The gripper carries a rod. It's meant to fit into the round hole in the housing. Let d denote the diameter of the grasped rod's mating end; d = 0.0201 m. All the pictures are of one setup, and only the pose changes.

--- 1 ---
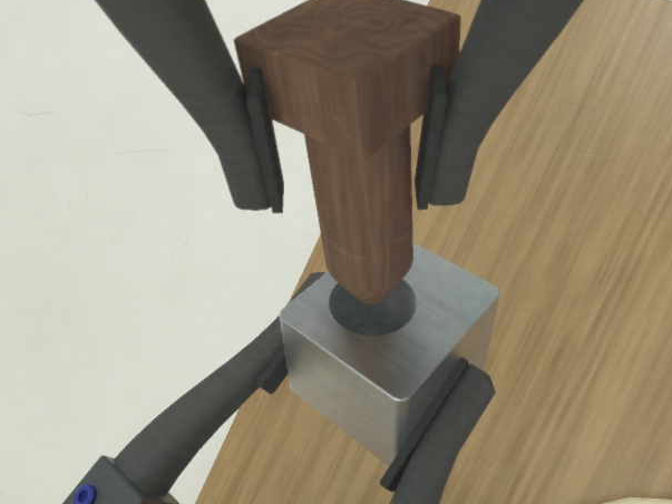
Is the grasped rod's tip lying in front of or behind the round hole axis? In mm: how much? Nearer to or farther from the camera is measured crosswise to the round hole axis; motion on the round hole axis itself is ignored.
Behind, 2.4 mm
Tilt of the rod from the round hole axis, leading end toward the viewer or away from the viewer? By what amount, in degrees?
Away, 3°
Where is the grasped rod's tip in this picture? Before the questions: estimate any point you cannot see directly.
(372,291)
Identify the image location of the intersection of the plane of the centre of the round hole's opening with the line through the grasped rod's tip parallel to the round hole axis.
(372,293)

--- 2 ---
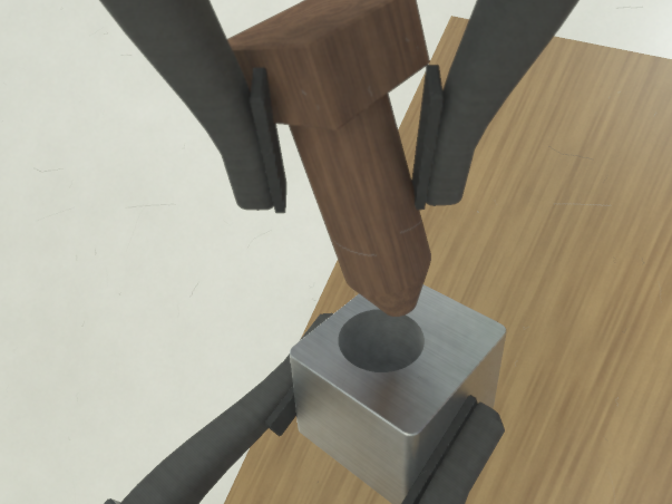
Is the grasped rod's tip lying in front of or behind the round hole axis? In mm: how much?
Behind, 0.4 mm
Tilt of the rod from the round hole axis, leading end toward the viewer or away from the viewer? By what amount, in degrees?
Toward, 2°
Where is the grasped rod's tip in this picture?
(400,304)
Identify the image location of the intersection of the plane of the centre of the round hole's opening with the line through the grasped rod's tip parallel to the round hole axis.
(398,338)

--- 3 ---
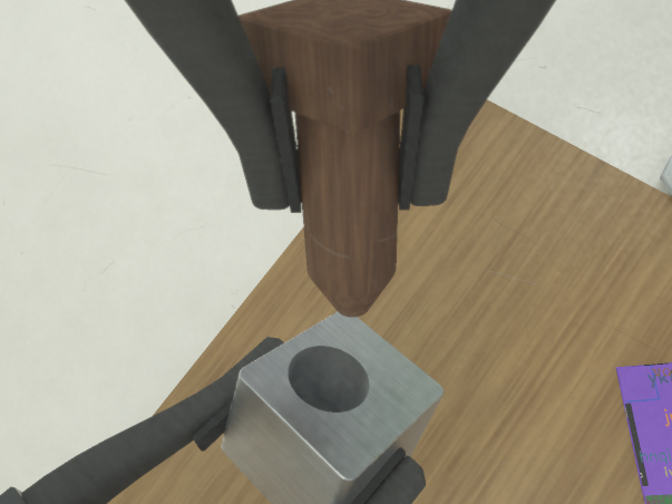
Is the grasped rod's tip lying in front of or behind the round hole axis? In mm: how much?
Behind, 2.8 mm
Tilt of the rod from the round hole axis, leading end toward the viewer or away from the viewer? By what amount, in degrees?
Away, 5°
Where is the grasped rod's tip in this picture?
(352,305)
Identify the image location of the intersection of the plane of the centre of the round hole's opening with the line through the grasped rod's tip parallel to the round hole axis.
(329,368)

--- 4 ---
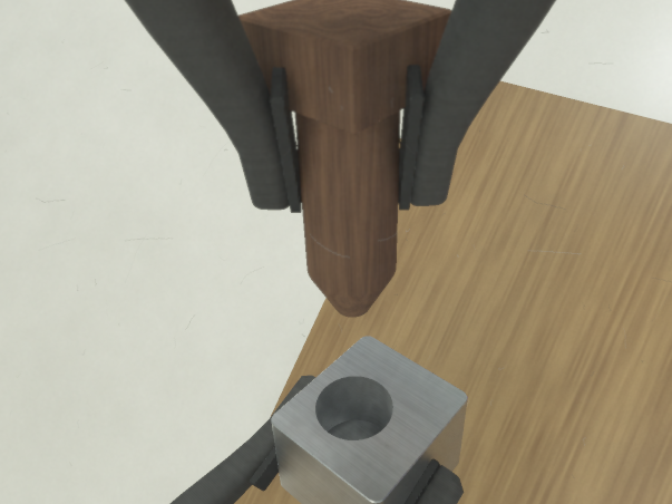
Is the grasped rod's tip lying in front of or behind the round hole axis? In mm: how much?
In front, 0.1 mm
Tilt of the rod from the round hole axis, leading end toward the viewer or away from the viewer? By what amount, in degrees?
0°
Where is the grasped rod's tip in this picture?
(352,305)
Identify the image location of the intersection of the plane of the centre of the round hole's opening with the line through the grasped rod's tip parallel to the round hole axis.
(355,406)

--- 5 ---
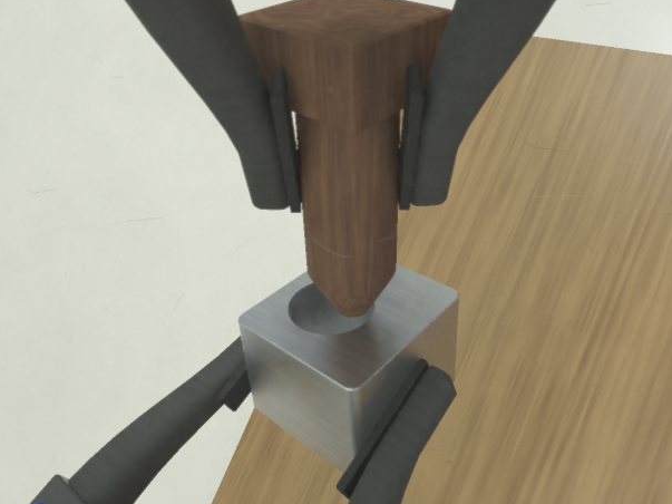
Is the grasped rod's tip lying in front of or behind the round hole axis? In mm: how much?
In front, 2.9 mm
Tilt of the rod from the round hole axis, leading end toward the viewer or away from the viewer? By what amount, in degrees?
Away, 4°
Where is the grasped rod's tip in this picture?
(352,305)
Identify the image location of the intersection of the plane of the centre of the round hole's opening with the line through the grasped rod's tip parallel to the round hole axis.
(353,311)

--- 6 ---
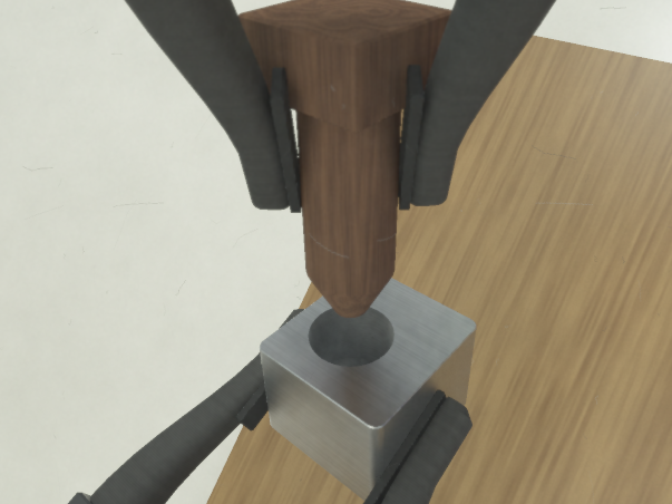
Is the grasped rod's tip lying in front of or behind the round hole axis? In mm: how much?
In front, 0.4 mm
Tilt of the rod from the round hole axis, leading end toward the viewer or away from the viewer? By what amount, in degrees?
0°
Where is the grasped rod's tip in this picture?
(350,306)
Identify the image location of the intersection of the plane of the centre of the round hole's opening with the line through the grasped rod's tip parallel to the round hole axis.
(351,334)
